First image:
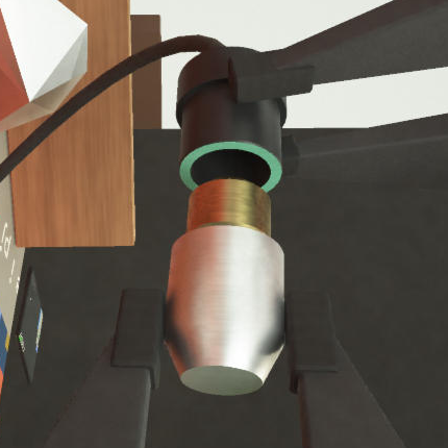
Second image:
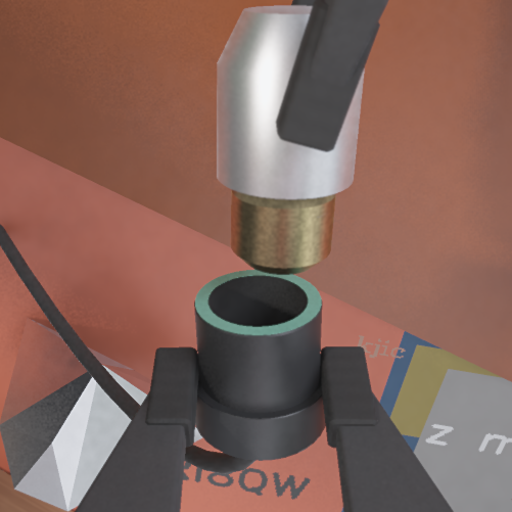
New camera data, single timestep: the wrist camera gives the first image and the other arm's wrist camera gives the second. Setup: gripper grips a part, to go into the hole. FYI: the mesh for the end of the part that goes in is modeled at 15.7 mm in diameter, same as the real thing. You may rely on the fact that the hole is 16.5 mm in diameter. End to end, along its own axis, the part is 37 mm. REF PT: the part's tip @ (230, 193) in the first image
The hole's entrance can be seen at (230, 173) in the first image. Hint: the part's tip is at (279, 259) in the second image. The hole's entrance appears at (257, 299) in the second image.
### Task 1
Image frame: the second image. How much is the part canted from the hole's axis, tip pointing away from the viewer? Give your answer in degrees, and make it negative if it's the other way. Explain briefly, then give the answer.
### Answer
If it were straight, the part would be seen about 62° from end-on
It's seen about 64° from end-on
Its tail end leans 64 - 62 = 2° away from the viewer, so its tip points toward the viewer
So: -2
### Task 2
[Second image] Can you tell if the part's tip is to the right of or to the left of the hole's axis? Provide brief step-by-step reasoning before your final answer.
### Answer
Tip at (279, 259), hole at (257, 299)
Gap along the axis ≈ 7.5 mm
Pushed straight in, it lands at (279, 299)
Its miss has a component of 22.0 px to the right
Scale that way ≈ 6.09 px/mm
Offset = 22.0 / 6.09 = 3.6 mm
So: right
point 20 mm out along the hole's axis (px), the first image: (229, 260)
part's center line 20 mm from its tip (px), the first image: (225, 285)
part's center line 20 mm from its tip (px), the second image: (286, 136)
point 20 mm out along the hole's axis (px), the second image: (255, 186)
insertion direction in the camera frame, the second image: [0.05, 0.89, 0.46]
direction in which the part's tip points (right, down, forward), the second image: [0.01, 0.90, 0.43]
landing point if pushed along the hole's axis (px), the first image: (230, 162)
